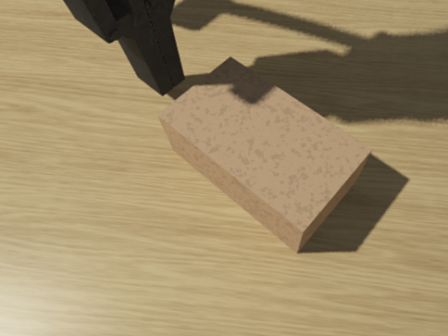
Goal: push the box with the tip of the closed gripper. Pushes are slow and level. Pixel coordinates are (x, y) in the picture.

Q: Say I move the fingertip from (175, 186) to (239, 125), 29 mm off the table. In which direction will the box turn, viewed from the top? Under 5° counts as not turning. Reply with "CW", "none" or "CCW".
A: CW
